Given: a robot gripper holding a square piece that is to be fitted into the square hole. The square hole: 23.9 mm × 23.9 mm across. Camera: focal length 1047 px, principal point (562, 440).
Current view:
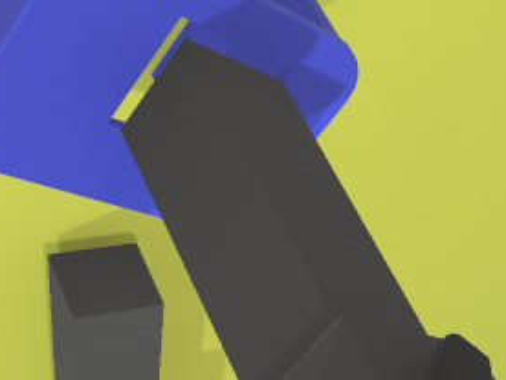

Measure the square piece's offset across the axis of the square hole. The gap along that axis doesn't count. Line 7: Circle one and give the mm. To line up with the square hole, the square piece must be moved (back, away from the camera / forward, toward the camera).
Forward, toward the camera, 1 mm

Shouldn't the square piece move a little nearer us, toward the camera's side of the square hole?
Yes

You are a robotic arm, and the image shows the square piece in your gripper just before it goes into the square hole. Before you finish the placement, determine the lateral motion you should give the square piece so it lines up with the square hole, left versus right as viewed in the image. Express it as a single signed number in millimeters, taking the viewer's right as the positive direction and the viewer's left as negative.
+1 mm

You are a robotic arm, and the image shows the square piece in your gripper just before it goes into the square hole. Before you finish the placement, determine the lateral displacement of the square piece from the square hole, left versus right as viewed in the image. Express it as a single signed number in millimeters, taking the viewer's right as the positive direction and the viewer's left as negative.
-1 mm

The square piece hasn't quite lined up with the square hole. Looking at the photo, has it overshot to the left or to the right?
It has overshot to the left.
